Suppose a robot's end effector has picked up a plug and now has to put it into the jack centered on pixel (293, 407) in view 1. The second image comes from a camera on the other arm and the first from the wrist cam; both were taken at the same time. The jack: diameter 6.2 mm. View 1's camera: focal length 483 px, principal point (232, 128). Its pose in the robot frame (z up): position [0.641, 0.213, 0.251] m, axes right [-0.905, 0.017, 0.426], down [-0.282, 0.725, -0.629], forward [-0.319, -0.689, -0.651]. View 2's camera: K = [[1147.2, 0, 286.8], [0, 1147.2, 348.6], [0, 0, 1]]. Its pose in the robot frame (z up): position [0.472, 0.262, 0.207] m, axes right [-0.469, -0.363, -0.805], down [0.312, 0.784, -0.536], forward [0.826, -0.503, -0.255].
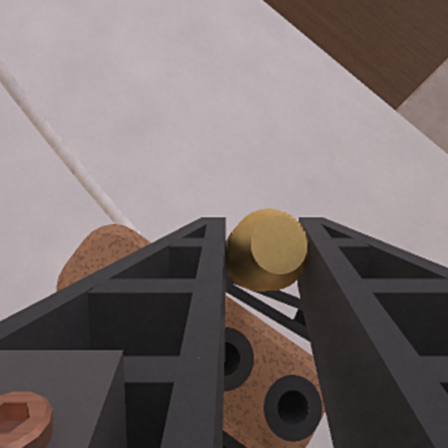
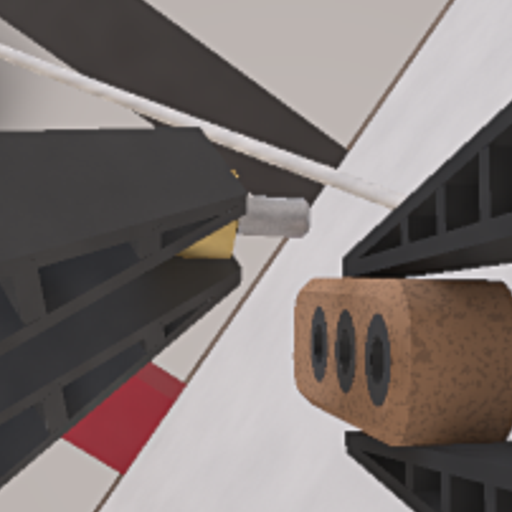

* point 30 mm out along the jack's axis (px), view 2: (134, 362)
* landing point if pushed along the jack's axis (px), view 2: (334, 219)
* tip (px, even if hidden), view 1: (249, 258)
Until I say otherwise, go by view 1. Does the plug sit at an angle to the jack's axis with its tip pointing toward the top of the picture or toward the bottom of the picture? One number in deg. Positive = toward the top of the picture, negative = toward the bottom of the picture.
-3
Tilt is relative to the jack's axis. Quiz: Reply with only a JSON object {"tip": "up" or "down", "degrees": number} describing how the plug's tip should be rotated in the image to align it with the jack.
{"tip": "up", "degrees": 3}
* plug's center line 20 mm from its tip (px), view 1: (265, 250)
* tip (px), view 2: (308, 219)
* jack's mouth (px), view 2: (377, 360)
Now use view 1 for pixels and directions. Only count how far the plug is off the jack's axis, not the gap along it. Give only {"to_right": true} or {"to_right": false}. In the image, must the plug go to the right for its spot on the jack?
{"to_right": true}
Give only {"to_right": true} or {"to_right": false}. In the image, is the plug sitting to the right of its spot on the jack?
{"to_right": false}
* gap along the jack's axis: 4 mm
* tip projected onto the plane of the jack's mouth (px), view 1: (246, 259)
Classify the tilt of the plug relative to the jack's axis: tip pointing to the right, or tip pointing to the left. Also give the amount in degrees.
0 degrees
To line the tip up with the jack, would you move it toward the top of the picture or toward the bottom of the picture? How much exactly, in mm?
28 mm down
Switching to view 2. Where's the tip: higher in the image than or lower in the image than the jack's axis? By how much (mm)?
19 mm higher
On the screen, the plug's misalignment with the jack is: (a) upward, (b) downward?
(a) upward
